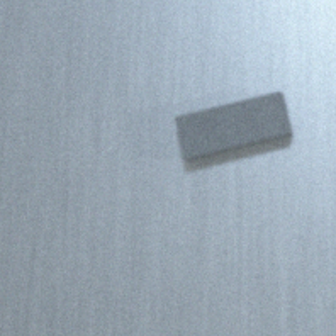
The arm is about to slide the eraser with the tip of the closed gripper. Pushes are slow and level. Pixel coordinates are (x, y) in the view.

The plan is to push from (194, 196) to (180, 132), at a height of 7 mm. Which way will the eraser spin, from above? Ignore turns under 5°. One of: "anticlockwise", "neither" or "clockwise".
clockwise

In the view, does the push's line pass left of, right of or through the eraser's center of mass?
Left of it

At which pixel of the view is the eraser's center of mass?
(234, 126)
